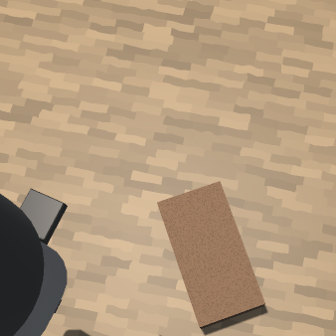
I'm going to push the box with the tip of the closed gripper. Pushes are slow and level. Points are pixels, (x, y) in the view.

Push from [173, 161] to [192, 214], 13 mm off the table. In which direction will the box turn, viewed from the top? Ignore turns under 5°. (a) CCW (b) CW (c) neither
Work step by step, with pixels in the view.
In the view, it goes mostly down.
The center of mass is at [210, 254].
The push's line passes through the center of mass.
Pushing down, through the center of mass, slides it with almost no turn.
Answer: c
